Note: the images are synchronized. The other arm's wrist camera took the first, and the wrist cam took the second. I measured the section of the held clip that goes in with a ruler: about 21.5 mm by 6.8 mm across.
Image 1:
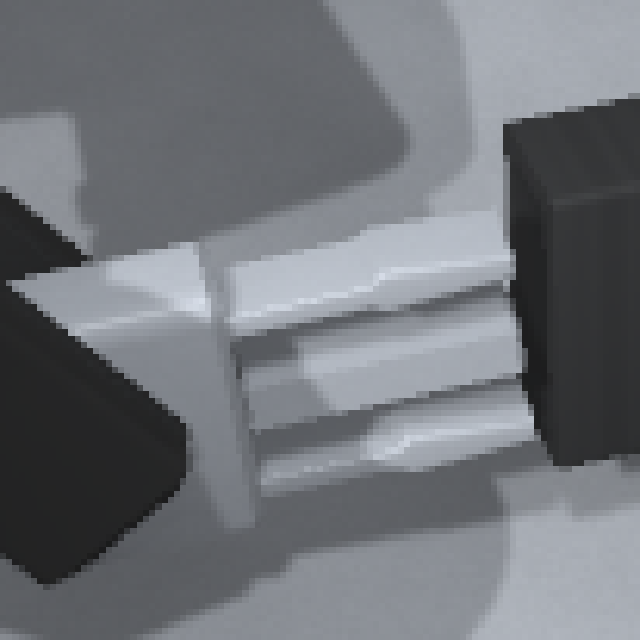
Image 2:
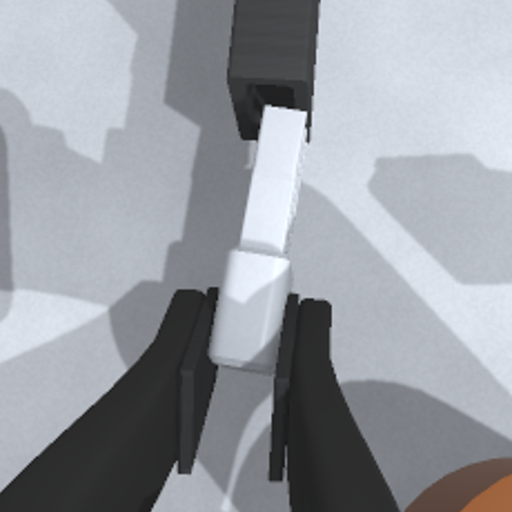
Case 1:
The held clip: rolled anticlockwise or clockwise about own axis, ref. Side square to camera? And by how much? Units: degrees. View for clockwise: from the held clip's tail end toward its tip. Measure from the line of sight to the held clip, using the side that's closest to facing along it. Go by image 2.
anticlockwise, 4°

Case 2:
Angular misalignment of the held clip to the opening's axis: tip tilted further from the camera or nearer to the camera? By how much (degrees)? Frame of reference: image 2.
nearer, 5°

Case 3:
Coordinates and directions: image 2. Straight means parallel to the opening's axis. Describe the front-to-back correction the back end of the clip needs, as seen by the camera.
Leaning toward the camera

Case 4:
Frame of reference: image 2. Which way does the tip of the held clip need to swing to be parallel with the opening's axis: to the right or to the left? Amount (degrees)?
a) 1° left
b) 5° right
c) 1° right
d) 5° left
d

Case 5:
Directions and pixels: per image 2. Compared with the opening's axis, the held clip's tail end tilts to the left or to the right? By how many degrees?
left, 5°
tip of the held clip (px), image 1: (515,325)
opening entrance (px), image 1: (531,298)
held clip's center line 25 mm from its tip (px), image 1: (213,391)
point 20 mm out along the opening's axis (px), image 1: (294,348)
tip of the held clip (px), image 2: (287,126)
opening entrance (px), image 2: (271,112)
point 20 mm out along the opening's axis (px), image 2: (261,227)
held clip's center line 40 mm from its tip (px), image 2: (244,366)
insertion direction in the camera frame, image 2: [0.07, -0.95, 0.32]
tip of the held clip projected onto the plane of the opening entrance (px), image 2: (288,114)
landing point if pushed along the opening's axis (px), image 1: (542,319)

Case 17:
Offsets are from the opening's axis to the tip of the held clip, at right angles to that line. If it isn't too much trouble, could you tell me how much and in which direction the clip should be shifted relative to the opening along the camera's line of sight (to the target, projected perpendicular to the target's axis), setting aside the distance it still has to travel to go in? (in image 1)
2.2 mm away from the camera
